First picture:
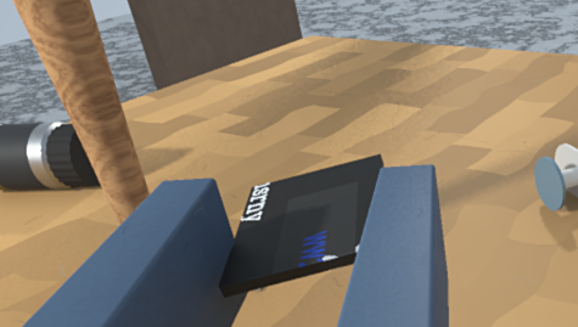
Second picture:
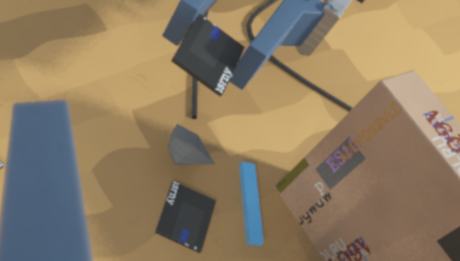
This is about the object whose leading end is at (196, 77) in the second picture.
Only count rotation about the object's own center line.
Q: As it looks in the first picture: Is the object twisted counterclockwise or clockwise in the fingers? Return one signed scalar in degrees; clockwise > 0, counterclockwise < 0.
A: -9

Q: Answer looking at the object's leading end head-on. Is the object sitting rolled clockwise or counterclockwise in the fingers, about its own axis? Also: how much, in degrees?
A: 9° clockwise

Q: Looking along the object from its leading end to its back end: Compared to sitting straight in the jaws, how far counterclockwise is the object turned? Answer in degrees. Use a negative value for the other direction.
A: -9

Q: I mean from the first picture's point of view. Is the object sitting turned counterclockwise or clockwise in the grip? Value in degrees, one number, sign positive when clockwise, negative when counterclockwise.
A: -9
